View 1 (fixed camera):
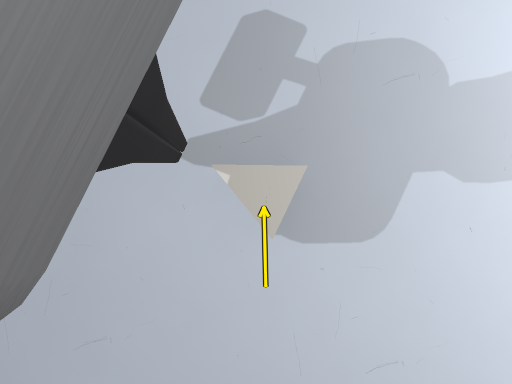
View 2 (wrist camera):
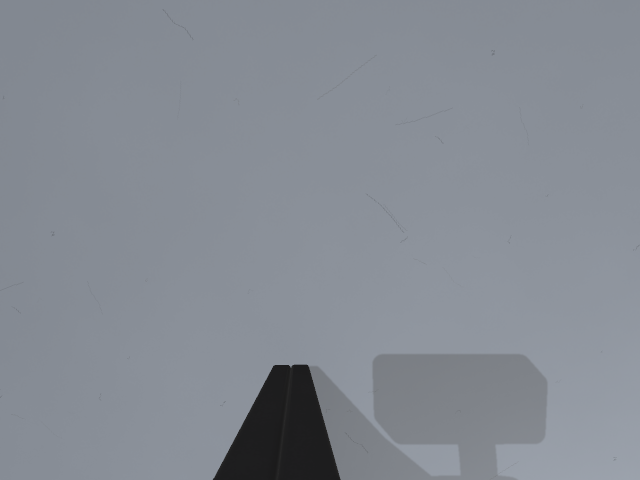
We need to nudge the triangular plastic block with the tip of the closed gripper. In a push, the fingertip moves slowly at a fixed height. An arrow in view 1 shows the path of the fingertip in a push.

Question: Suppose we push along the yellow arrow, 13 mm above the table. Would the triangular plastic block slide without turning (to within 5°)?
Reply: No
